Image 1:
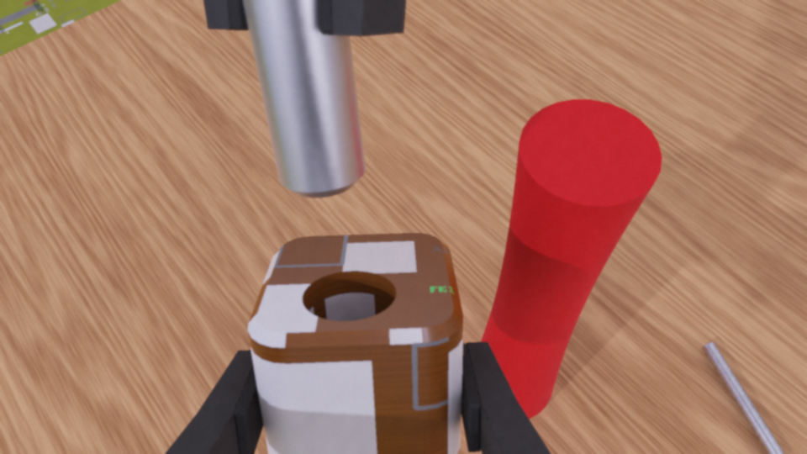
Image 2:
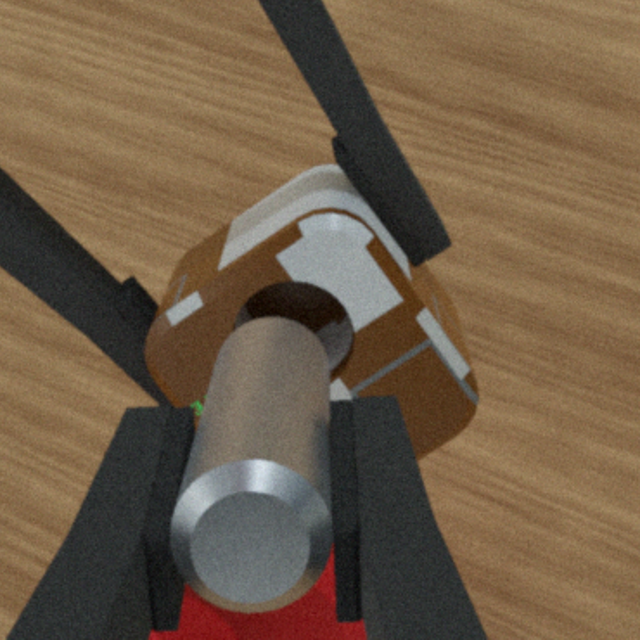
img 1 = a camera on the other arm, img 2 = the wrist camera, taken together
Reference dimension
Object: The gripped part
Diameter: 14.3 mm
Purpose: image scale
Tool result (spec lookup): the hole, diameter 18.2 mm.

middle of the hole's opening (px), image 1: (349, 294)
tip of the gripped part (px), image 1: (324, 183)
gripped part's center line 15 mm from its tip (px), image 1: (310, 95)
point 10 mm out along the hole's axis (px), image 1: (346, 248)
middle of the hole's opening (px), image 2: (293, 339)
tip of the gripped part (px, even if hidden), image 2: (273, 367)
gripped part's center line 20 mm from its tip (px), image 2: (266, 424)
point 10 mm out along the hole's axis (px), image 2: (291, 365)
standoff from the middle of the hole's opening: 25 mm
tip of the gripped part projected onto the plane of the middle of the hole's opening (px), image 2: (281, 299)
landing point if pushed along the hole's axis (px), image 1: (335, 312)
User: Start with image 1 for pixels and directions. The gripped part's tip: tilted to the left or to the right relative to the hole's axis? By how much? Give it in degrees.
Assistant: 4° right
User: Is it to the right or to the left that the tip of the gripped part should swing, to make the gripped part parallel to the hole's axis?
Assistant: left
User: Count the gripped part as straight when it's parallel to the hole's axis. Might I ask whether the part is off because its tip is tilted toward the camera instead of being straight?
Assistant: No
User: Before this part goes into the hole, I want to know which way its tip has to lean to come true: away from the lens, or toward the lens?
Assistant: Toward the lens
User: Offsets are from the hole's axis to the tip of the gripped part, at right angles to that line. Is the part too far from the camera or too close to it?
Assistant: Too close to the camera, by 6 mm.
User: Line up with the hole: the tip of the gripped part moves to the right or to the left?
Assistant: right
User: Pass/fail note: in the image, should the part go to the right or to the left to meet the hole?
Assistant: To the right
